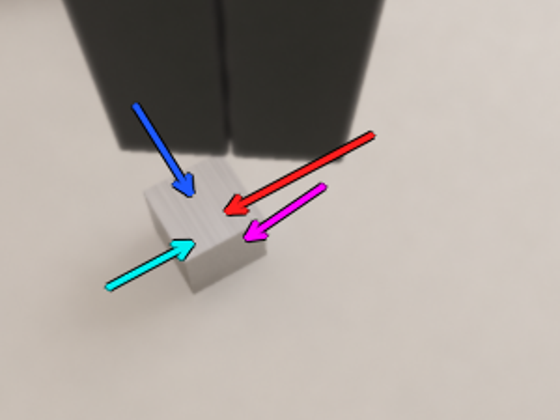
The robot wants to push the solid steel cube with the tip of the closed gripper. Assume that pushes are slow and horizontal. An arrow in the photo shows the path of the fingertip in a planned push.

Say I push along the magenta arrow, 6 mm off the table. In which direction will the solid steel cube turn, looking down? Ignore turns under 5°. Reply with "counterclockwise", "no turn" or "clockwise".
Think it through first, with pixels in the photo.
The push goes from [322, 186] to [247, 237].
In the photo, it goes mostly left.
The center of mass is at [207, 224]. Projected to the push's height, it's at [208, 234].
The push's line passes below the center of mass.
Pushing left, below the center of mass, turns it clockwise.
Answer: clockwise
